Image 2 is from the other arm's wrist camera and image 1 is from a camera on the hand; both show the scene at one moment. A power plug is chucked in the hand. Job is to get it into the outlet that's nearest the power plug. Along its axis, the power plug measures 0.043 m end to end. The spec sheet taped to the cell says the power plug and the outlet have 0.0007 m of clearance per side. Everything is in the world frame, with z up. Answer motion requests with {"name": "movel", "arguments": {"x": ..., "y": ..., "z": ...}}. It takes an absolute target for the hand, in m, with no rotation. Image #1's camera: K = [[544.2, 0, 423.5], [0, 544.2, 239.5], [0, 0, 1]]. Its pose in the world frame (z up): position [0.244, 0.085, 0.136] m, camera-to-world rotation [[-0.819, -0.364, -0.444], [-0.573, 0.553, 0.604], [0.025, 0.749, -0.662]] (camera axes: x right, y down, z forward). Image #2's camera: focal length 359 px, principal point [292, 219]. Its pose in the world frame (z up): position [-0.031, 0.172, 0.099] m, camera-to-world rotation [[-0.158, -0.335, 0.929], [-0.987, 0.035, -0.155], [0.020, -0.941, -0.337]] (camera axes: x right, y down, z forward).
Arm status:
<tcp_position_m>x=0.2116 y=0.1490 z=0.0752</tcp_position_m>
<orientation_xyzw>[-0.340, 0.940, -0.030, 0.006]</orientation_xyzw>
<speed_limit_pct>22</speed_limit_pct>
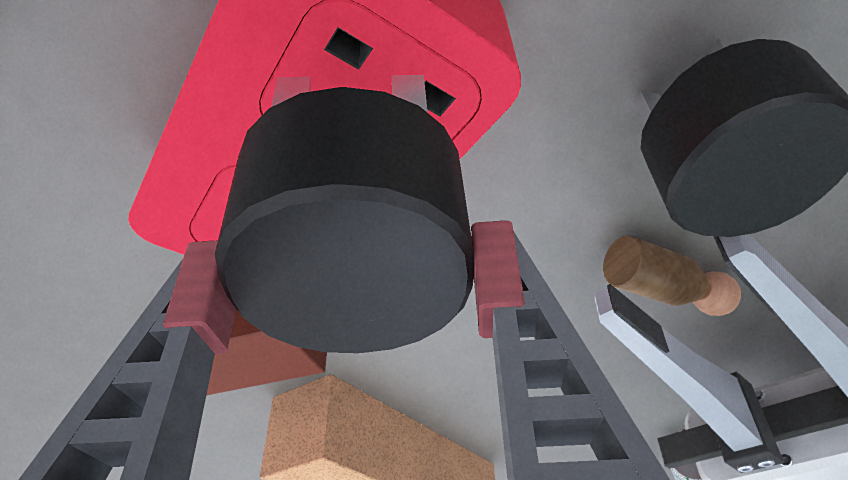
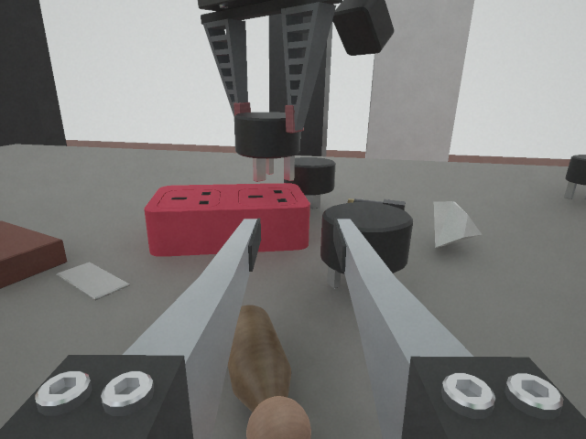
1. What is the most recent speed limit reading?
22%

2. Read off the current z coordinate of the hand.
0.0752 m

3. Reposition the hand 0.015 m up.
{"name": "movel", "arguments": {"x": 0.2116, "y": 0.1490, "z": 0.0902}}
